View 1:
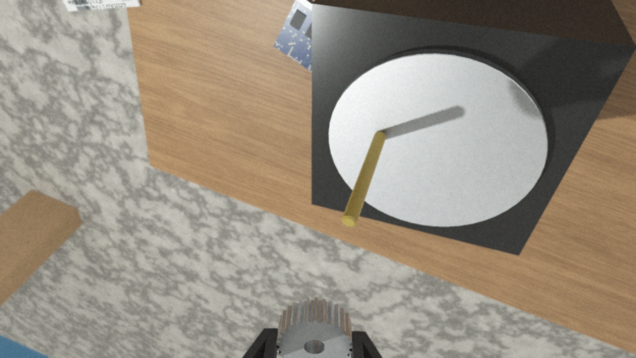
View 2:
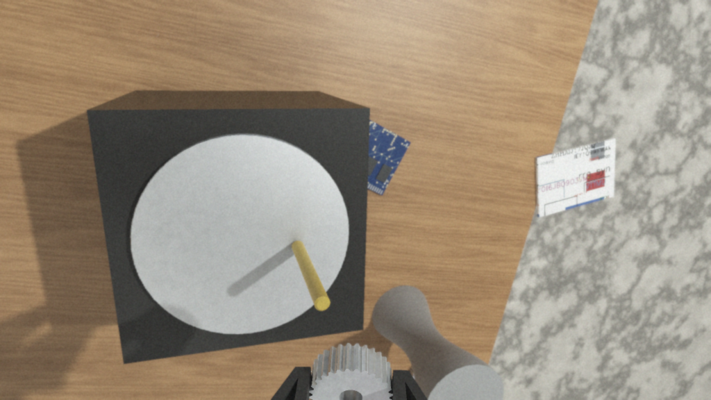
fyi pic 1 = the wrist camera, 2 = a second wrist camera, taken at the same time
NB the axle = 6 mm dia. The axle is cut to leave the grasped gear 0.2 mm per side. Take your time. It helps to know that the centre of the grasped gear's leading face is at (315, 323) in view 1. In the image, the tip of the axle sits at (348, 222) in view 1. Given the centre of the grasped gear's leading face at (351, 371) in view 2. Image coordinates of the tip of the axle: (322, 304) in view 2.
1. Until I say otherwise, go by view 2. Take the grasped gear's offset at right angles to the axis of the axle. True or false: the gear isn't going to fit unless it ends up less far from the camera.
False
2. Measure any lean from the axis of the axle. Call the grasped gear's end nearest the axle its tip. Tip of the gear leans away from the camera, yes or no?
No
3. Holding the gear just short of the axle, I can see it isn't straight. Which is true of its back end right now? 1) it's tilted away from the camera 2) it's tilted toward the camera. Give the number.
1
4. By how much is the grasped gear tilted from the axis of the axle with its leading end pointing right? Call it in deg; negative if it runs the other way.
20
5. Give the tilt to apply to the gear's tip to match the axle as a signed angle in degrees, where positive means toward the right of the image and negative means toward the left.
-20°
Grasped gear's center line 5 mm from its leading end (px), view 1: (314, 336)
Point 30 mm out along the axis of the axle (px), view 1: (325, 286)
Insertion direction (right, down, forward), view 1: [0.31, -0.64, 0.70]
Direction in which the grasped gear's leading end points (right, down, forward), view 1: [0.02, -0.50, 0.87]
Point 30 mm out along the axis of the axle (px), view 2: (342, 351)
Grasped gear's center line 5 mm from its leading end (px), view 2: (351, 386)
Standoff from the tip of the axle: 43 mm
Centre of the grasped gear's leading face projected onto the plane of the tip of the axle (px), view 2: (321, 299)
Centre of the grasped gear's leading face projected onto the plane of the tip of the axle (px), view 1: (349, 226)
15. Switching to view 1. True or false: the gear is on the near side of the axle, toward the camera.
False
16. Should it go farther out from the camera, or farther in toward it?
Farther in toward the camera, 2 mm.
